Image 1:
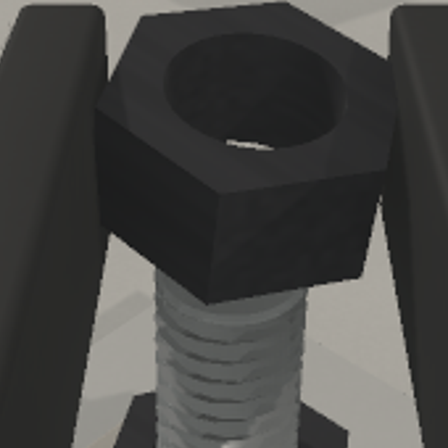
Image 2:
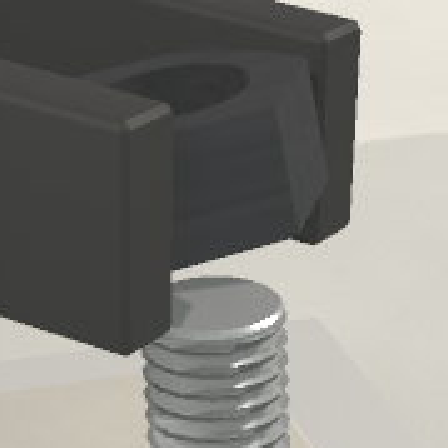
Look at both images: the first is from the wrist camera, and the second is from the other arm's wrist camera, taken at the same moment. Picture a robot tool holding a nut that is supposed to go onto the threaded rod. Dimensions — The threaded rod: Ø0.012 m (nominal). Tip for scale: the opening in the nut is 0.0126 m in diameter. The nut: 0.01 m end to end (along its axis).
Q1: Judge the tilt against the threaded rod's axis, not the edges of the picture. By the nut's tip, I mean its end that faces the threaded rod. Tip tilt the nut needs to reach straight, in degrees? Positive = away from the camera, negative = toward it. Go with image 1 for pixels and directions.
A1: -8°
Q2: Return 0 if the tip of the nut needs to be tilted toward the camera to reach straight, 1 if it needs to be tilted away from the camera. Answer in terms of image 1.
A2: 0
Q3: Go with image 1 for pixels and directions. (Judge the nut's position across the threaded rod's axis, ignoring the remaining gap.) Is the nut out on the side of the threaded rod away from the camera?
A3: No
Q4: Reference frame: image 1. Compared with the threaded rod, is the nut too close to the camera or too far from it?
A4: Too close
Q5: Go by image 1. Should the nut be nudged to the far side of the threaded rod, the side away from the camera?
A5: Yes
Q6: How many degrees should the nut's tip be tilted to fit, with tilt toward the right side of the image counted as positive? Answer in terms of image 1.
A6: 4°
